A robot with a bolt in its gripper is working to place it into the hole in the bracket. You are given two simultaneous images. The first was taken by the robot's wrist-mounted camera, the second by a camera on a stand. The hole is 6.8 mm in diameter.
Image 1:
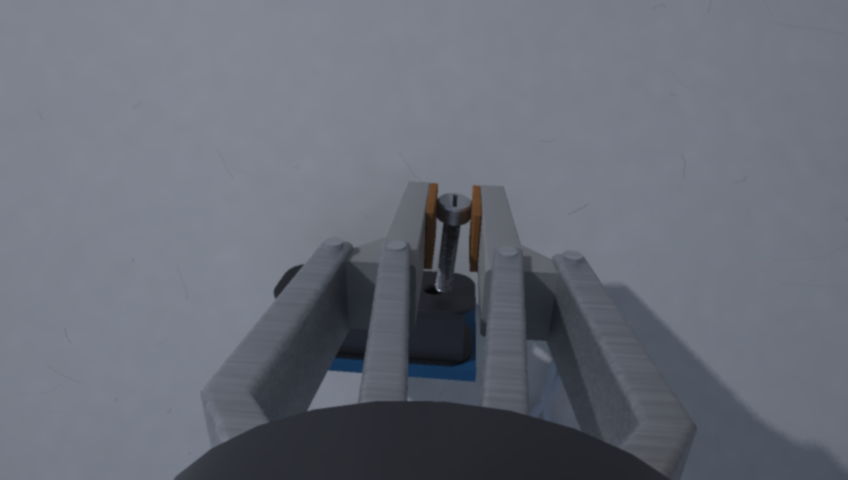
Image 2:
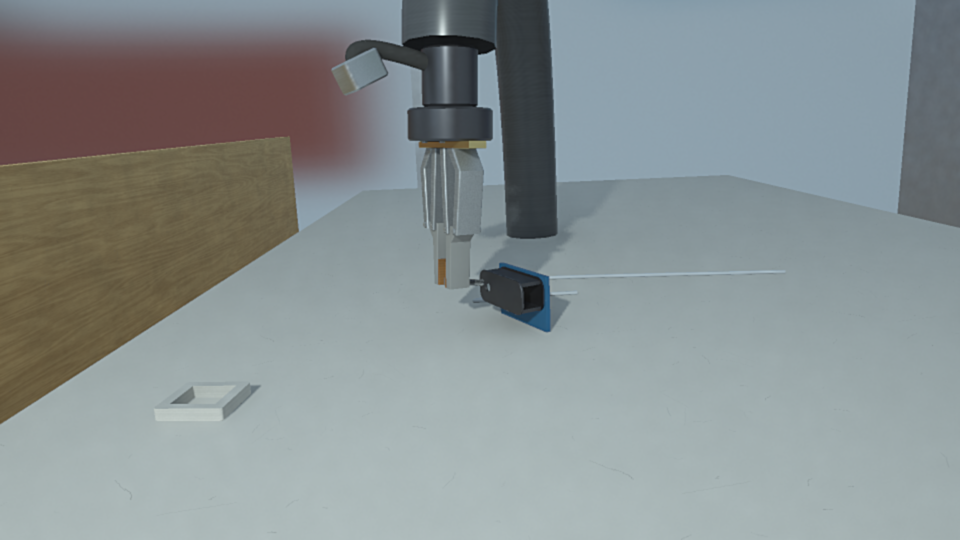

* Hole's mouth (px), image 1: (434, 289)
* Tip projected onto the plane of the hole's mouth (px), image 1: (443, 295)
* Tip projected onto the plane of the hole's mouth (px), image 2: (485, 282)

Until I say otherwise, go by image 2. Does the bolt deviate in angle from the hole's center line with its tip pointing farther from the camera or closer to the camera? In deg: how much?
Closer, 1.1 degrees
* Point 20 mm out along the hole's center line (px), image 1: (436, 239)

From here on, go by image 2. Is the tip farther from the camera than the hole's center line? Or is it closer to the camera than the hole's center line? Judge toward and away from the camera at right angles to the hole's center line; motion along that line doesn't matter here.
Farther
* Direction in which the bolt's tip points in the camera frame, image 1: [-0.08, 0.83, 0.55]
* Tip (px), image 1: (443, 287)

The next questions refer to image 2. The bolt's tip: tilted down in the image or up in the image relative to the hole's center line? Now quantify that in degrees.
Down, 10.7 degrees

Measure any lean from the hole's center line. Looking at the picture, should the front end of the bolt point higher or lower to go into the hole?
higher
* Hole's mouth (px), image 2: (487, 287)
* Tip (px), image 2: (482, 282)
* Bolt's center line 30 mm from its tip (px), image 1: (453, 215)
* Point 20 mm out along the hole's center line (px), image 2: (468, 290)
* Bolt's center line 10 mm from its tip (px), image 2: (472, 282)

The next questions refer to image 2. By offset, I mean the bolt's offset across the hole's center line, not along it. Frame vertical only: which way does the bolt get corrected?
Toward the bottom

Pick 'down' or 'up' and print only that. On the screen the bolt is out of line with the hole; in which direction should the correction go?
down
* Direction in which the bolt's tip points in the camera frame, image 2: [0.90, 0.04, 0.44]
